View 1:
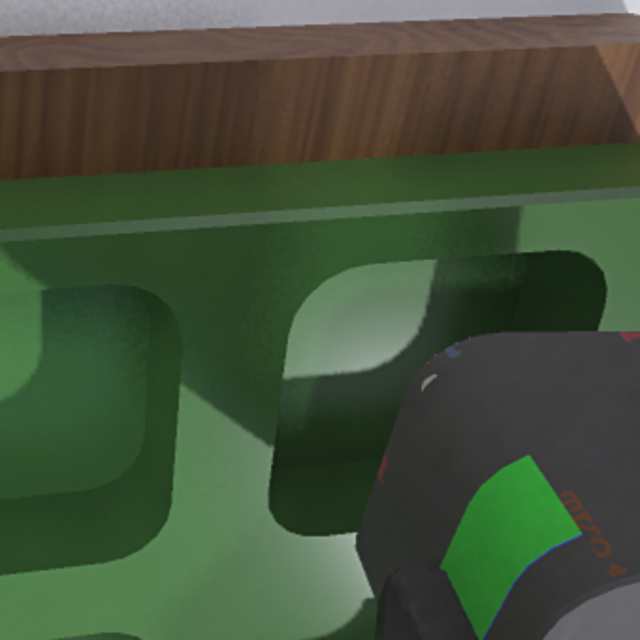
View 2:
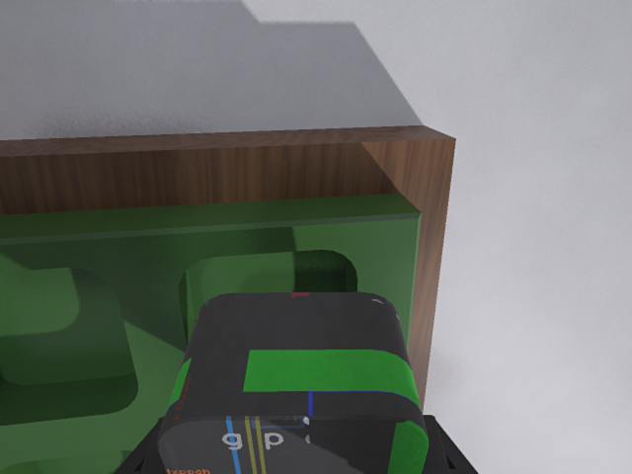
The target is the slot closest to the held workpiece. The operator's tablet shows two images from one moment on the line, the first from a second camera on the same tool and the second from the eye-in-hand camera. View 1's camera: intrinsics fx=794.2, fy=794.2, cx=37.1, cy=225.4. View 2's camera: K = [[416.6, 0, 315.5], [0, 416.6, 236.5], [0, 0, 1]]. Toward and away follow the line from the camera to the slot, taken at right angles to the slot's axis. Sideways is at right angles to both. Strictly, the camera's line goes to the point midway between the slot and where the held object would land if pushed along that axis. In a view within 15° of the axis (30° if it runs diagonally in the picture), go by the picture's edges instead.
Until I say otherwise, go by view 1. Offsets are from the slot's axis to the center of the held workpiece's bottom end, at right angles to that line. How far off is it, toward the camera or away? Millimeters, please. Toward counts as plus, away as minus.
-3 mm

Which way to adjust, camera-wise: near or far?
Near.

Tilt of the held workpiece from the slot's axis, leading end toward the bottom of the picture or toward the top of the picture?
up

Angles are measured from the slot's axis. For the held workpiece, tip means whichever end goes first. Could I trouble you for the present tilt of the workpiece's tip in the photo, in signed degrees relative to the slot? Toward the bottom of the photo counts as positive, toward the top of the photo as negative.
-12°

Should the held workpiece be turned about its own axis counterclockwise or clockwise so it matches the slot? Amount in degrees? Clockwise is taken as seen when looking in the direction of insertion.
0°

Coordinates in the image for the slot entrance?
[432, 403]

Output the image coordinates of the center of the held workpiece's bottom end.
[554, 464]

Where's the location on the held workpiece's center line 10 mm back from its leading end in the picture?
[607, 540]

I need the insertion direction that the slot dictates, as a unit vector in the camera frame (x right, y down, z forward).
[-0.14, -0.40, 0.91]

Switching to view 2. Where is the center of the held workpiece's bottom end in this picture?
[299, 362]

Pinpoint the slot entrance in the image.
[273, 329]

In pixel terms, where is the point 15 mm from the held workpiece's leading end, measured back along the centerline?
[297, 425]

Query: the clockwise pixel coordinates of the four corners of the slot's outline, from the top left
[172, 260], [358, 246], [354, 386], [196, 404]

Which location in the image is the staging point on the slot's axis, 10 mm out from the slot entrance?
[275, 355]

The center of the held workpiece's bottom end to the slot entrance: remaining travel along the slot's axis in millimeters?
15 mm

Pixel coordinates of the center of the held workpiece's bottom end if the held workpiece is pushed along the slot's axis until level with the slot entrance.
[293, 322]

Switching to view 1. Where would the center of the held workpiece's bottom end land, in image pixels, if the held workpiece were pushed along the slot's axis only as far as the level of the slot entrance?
[471, 388]

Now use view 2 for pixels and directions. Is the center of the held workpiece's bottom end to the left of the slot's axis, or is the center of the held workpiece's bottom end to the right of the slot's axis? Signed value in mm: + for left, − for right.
-5

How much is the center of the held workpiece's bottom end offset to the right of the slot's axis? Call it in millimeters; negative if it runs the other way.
5

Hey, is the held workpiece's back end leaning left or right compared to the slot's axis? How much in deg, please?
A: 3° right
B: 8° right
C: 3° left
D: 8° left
D

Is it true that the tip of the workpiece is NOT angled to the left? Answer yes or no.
yes
